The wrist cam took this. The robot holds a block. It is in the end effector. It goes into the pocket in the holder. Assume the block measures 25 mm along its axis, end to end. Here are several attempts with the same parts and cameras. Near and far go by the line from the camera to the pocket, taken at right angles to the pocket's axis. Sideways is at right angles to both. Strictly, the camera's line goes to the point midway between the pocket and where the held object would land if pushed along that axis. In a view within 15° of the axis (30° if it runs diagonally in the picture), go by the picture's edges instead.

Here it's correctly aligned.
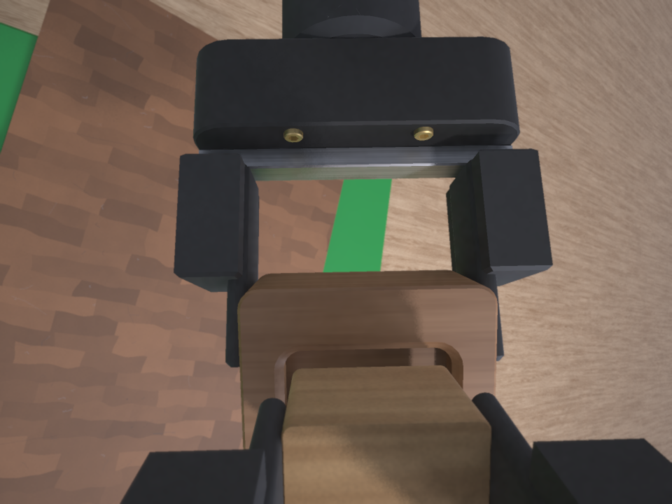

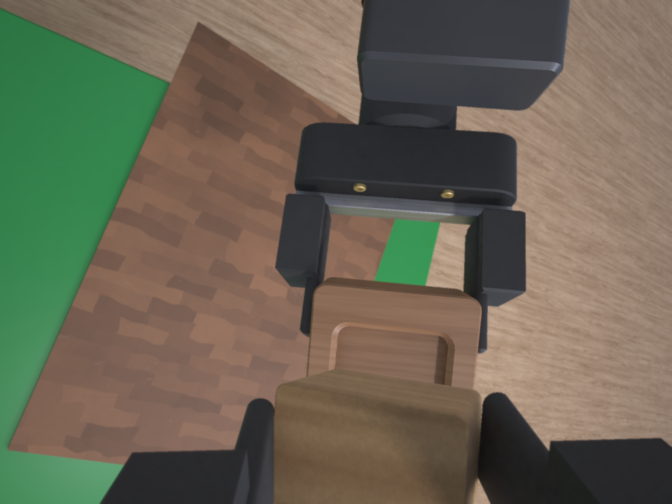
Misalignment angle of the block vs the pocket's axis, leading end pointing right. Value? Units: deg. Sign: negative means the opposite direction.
17

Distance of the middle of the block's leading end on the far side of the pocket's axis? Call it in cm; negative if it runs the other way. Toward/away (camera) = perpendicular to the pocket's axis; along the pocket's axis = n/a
-0.4

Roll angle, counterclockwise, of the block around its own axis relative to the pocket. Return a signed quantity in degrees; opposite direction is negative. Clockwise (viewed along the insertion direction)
2

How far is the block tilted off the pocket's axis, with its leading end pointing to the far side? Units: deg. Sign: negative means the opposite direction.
12

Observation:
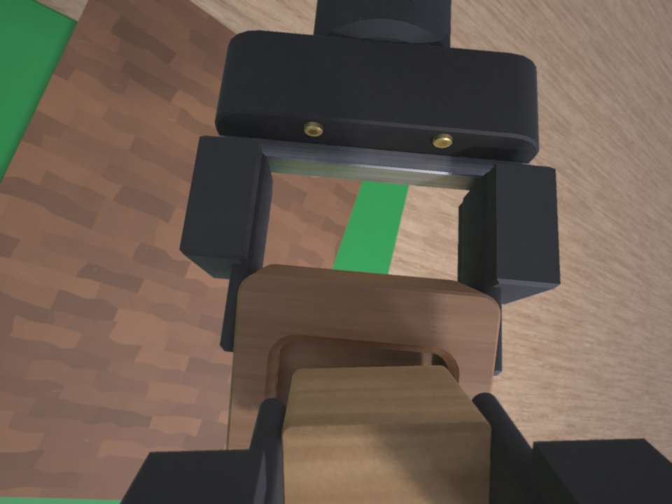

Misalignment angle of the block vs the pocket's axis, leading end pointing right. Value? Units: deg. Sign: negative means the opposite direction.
-1

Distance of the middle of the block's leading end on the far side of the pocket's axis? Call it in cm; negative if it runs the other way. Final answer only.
0.1

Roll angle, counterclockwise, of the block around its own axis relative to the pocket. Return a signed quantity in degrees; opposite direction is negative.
6

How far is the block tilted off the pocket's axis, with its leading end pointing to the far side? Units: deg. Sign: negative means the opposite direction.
-2

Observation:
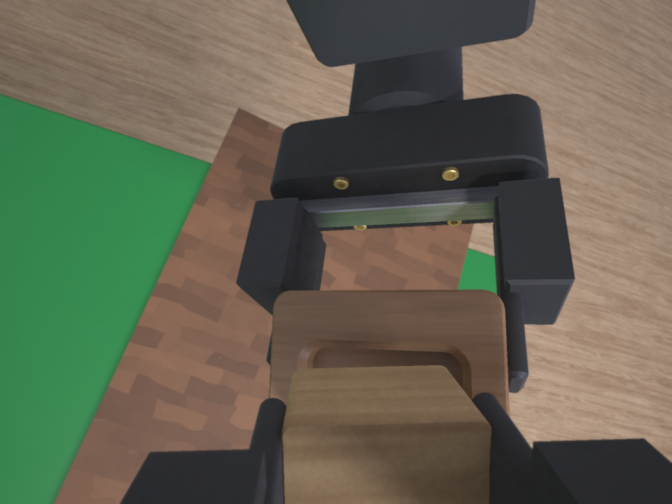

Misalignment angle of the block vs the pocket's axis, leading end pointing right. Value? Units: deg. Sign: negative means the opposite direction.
-18

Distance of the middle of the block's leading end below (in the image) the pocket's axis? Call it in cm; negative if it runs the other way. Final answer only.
0.0

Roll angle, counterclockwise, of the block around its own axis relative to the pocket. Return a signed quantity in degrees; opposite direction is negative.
0

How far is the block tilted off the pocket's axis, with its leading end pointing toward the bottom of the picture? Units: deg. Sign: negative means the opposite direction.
-16

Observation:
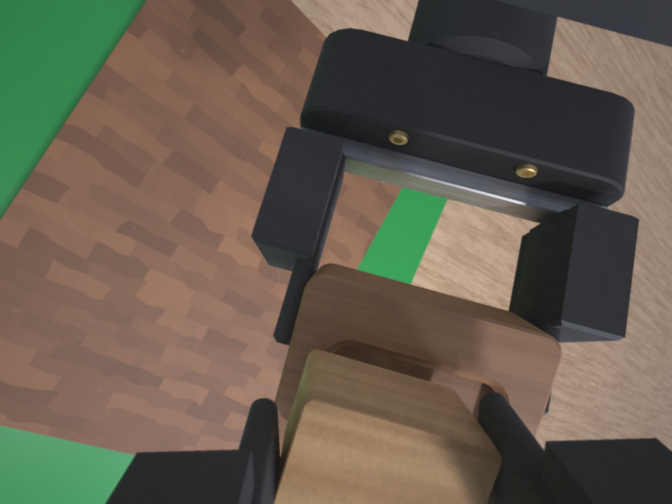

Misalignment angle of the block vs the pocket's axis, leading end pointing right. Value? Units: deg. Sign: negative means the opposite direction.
-4

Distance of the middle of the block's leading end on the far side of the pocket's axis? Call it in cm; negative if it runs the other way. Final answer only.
-0.4

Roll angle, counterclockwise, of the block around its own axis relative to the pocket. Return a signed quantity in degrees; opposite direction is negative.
-2

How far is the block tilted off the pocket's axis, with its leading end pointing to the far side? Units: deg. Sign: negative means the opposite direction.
-2

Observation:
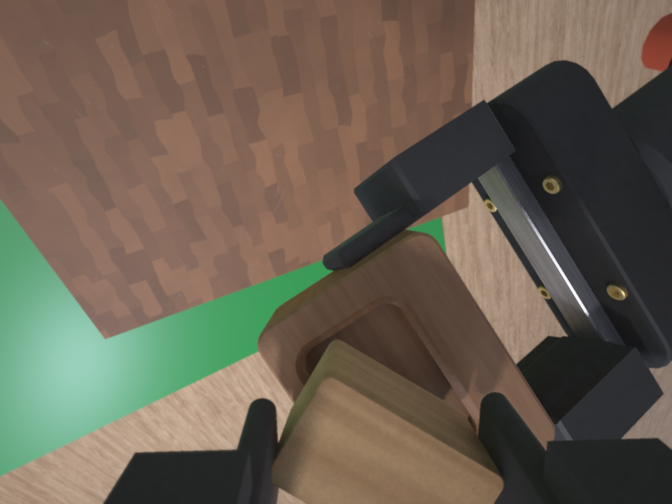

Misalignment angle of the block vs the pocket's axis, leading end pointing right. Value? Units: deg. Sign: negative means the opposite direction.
2

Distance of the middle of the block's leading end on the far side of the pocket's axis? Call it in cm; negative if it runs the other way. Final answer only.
0.2

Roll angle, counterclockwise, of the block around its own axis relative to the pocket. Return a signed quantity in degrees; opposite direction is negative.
27

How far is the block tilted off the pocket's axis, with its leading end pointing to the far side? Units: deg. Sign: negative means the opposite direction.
3

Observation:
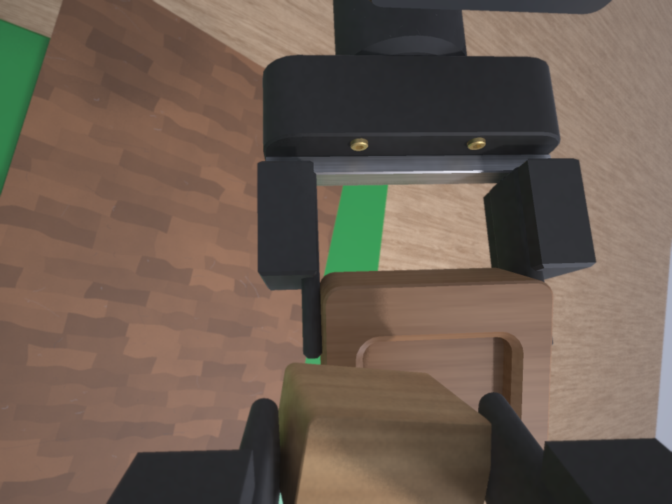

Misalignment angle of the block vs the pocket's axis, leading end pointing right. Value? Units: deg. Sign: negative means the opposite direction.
-9

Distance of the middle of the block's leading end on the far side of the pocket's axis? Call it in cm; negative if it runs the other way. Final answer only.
-1.1

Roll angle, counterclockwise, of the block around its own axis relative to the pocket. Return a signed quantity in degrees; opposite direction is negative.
-11
